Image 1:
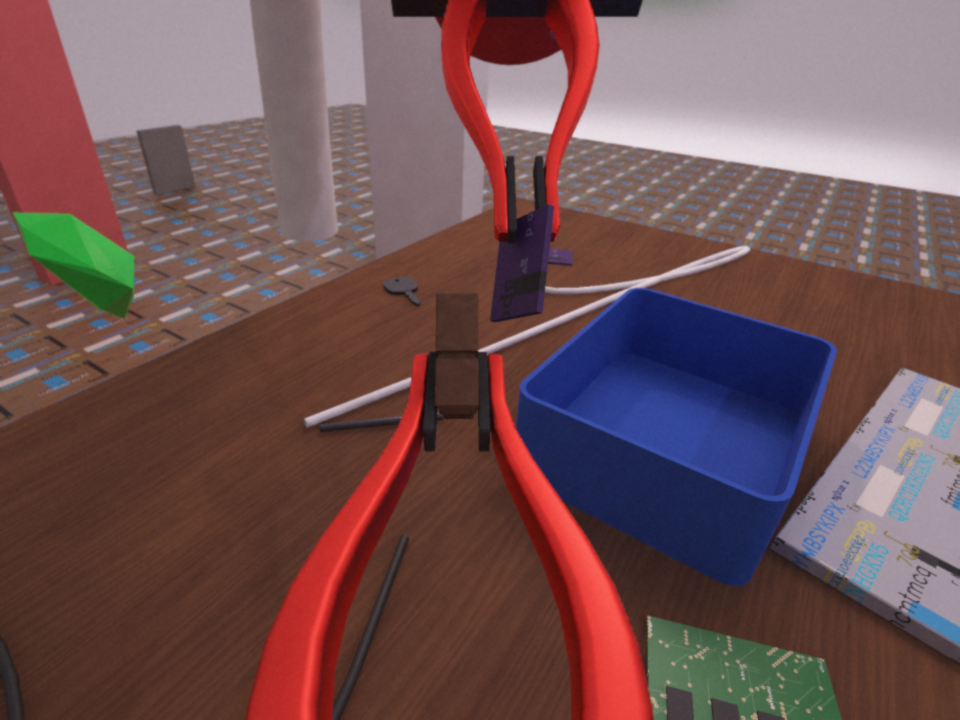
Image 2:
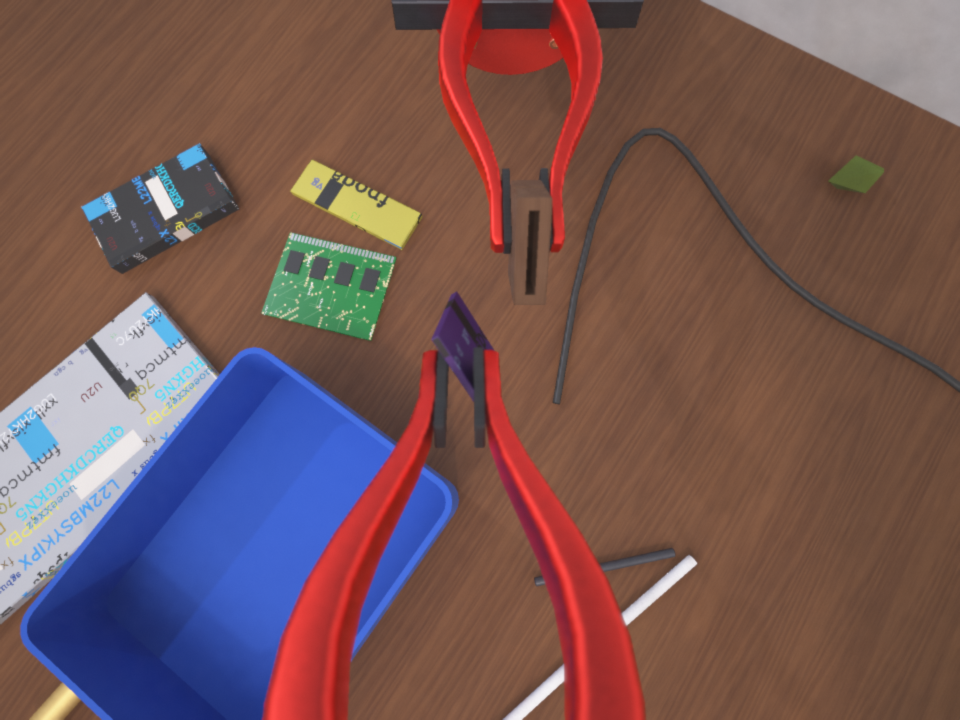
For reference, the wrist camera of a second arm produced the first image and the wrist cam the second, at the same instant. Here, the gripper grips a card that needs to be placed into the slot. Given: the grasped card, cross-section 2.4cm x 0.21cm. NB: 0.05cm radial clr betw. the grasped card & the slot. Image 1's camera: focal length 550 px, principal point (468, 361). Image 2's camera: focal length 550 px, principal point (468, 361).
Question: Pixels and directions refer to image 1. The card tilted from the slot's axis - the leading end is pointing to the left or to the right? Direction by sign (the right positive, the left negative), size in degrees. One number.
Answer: -7

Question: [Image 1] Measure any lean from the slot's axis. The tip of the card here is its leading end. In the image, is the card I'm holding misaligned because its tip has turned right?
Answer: No

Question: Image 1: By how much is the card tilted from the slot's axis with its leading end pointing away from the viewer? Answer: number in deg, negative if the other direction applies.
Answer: +1

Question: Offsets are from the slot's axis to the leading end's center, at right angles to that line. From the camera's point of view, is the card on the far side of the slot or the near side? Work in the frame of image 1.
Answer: The far side

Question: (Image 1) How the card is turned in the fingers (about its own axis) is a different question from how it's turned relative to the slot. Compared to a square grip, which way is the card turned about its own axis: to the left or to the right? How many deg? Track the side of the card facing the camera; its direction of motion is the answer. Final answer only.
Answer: right, 31°

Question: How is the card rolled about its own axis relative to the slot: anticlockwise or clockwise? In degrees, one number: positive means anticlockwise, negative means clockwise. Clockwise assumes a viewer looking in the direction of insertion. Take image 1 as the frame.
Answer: +31
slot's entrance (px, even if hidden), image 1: (458, 308)
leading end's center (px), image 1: (514, 317)
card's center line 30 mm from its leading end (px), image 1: (525, 222)
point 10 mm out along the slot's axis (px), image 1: (458, 271)
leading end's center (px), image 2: (475, 325)
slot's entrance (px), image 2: (532, 254)
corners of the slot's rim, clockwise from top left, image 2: (528, 210), (539, 210), (535, 294), (525, 295)
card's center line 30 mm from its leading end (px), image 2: (461, 372)
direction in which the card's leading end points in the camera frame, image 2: [0.13, -0.46, 0.88]
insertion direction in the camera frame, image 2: [0.00, -0.47, 0.88]
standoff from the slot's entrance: 2.4 mm
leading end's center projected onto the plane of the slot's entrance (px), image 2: (475, 322)
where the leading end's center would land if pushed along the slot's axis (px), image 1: (514, 325)

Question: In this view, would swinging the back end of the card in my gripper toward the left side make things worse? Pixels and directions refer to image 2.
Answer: Yes

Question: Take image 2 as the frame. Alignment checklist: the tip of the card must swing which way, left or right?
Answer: left
